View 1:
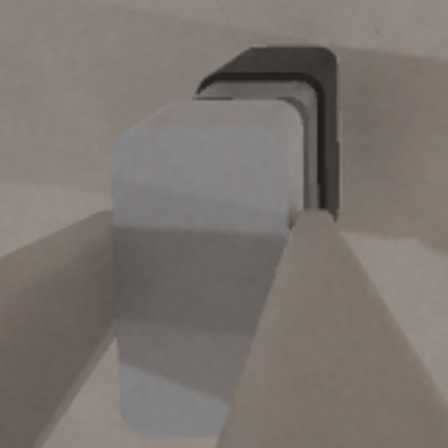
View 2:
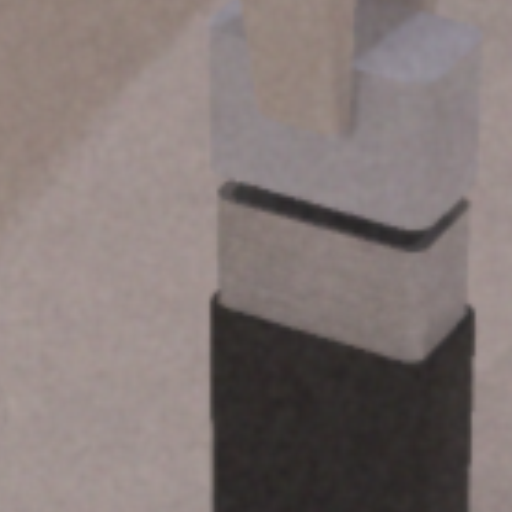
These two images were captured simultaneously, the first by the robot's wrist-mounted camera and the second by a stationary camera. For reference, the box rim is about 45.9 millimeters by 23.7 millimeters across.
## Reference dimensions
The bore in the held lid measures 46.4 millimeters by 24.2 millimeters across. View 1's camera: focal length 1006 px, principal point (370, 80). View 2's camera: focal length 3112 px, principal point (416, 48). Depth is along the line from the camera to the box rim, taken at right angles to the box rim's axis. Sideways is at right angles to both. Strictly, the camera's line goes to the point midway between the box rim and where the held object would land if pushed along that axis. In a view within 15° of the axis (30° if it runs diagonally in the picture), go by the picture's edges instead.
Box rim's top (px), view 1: (246, 218)
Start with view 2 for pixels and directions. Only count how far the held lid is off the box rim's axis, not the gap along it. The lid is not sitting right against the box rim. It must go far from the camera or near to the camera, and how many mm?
Near to the camera, by 2.6 mm.
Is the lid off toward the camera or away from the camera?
away from the camera
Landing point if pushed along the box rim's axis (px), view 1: (235, 225)
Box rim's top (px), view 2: (343, 198)
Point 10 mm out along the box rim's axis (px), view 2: (343, 152)
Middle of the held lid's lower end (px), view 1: (231, 231)
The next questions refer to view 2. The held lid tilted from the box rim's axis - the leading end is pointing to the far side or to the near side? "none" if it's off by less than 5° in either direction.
none
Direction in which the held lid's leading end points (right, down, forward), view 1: [0.01, -0.11, 0.99]
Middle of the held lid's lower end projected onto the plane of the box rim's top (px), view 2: (343, 191)
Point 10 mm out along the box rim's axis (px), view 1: (239, 232)
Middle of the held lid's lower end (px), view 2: (343, 172)
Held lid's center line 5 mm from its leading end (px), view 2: (343, 150)
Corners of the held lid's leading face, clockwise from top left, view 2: (199, 171), (268, 113), (486, 173), (423, 236)
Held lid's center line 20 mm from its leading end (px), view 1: (214, 263)
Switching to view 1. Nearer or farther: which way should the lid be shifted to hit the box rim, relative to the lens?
Nearer
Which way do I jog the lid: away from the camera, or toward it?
toward
